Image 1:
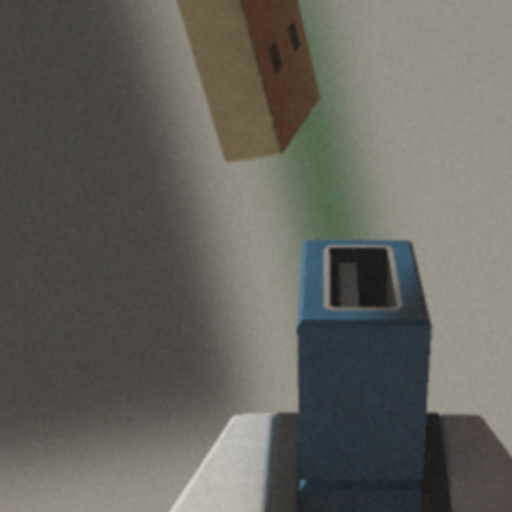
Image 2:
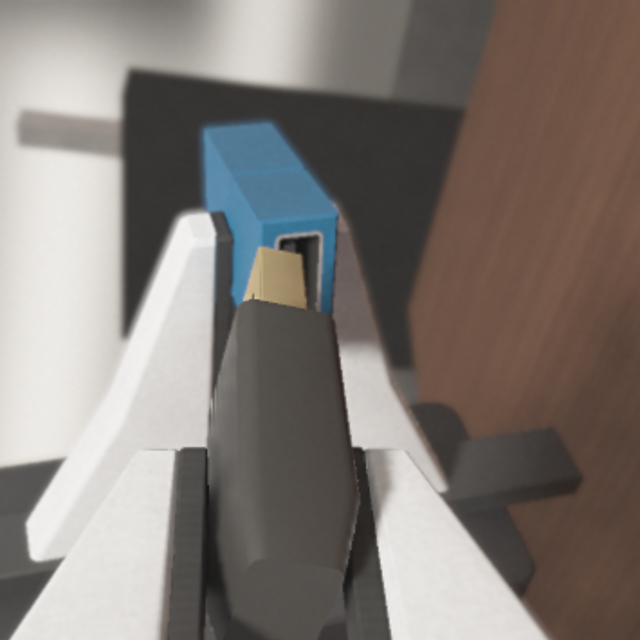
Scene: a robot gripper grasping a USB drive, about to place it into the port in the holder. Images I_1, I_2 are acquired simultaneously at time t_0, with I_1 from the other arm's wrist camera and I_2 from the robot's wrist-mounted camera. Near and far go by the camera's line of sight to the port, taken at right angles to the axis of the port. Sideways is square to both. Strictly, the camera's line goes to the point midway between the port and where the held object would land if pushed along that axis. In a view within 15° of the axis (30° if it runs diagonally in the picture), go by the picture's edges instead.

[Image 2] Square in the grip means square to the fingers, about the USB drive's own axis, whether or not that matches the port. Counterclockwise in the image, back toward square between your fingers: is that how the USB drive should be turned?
Yes
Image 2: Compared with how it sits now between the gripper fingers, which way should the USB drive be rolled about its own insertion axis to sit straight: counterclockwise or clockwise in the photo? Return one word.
counterclockwise
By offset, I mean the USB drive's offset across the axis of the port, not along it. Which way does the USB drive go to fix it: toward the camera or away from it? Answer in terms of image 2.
Away from the camera, 6.7 mm.
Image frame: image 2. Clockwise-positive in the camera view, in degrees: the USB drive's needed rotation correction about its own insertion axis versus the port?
-13°
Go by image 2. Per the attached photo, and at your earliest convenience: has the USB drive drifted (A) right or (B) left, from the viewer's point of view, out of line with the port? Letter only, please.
B
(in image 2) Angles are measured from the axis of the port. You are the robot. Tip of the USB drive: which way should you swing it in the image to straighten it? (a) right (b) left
b
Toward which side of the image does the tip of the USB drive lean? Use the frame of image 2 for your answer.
Right
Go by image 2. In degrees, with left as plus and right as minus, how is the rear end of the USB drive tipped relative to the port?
+13°
